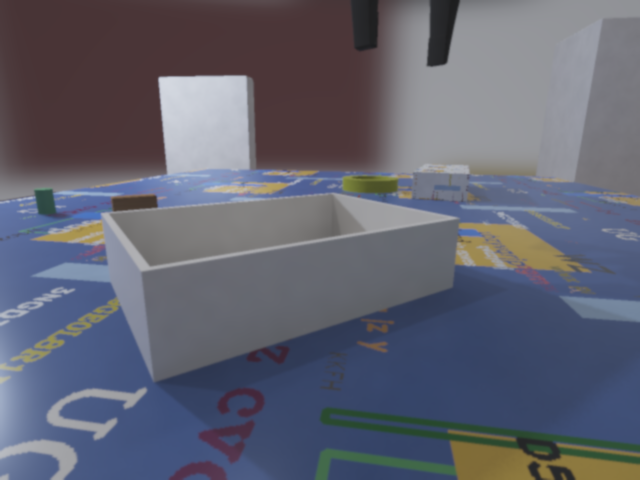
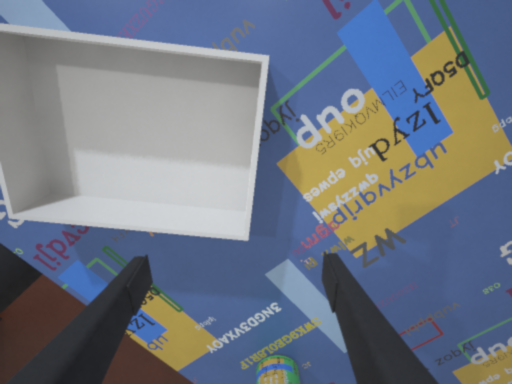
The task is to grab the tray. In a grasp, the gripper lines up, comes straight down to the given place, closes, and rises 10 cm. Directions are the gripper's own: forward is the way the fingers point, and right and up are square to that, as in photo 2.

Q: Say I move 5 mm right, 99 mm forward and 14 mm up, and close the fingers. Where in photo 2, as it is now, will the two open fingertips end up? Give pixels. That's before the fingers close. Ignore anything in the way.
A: (199, 169) and (301, 167)

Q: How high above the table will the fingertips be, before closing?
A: 55 mm

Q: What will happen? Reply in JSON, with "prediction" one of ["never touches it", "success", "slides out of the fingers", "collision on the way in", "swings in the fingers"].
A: {"prediction": "never touches it"}

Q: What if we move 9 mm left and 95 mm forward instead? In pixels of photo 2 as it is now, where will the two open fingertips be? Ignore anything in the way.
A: (182, 188) and (283, 186)

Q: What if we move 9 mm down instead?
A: (153, 285) and (320, 283)

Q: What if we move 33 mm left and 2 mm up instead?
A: (74, 265) and (247, 262)

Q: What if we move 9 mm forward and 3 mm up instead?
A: (156, 249) and (318, 247)

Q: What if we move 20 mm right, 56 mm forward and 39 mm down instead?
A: (218, 262) and (330, 260)

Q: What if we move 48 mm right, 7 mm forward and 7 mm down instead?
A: (260, 269) and (421, 267)

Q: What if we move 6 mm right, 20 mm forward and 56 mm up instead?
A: (159, 131) and (334, 128)
